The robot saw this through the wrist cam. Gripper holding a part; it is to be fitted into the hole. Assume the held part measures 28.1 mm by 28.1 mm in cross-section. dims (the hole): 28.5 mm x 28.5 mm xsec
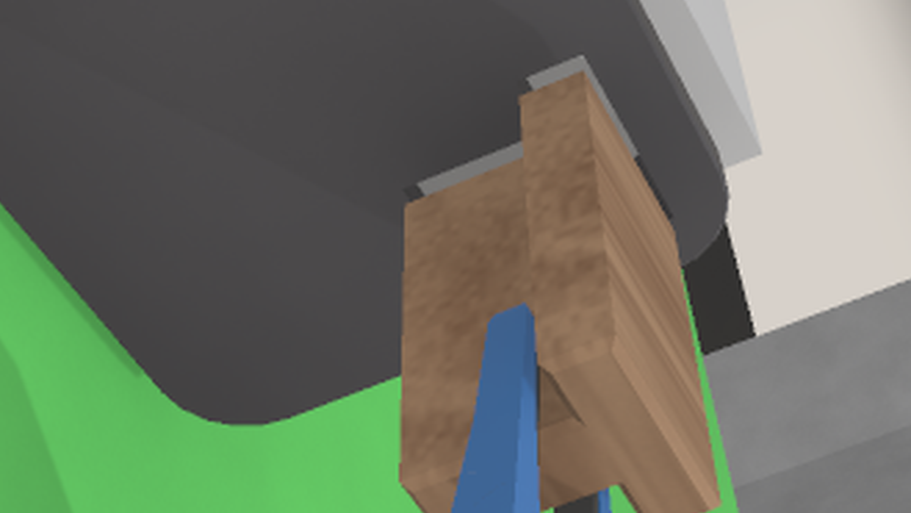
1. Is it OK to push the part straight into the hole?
Yes. It's lined up and straight, so push it straight in.
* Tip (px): (526, 189)
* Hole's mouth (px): (525, 180)
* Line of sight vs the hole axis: 39°
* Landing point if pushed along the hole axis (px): (526, 181)
